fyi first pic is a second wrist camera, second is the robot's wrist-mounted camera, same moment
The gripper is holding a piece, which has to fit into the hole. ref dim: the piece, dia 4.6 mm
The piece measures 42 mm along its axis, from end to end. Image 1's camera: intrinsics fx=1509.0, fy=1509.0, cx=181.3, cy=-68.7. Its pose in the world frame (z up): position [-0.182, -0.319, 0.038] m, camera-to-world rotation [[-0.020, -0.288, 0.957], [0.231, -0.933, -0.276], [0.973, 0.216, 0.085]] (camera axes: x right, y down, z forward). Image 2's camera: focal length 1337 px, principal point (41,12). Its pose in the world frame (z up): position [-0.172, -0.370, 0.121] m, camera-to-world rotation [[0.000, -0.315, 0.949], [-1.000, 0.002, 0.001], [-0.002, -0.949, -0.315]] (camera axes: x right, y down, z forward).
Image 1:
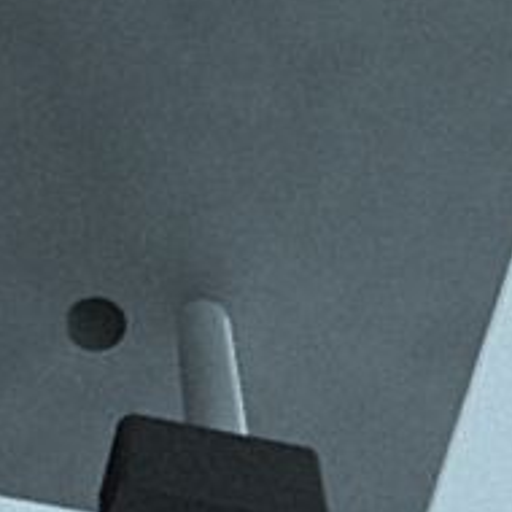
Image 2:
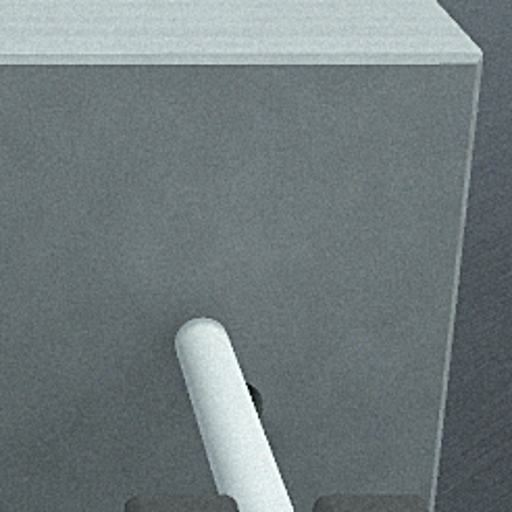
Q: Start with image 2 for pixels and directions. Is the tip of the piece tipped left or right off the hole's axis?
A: left

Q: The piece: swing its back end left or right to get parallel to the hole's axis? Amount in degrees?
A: 3.6° left

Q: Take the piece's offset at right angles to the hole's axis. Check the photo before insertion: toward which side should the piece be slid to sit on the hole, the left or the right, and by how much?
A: The right, 2 mm

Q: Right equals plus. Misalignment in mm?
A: -2 mm

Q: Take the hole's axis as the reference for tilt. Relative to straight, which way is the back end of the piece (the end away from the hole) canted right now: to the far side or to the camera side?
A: Camera side

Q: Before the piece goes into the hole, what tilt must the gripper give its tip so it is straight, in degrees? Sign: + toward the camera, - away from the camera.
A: +2.6°

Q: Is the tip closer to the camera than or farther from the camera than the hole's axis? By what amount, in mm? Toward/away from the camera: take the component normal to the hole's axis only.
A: 9 mm closer

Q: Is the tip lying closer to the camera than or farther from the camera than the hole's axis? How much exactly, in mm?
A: 9 mm closer
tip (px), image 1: (201,323)
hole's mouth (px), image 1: (95,324)
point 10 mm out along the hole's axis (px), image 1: (91,392)
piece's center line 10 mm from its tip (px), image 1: (211,400)
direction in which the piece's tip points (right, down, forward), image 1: [-0.06, -0.35, 0.94]
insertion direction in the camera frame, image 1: [-0.02, -0.29, 0.96]
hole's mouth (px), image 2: (234,406)
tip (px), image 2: (201,341)
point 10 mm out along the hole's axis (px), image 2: (250,478)
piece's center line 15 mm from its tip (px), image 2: (234,440)
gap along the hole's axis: 3 mm
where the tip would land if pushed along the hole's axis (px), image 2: (198,325)
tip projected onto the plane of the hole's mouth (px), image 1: (200,307)

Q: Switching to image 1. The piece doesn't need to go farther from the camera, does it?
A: Yes, it does.

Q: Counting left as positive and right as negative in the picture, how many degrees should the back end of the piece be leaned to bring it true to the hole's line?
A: 2.6°

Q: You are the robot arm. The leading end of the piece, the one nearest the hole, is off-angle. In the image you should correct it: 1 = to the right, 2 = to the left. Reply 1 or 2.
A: 1
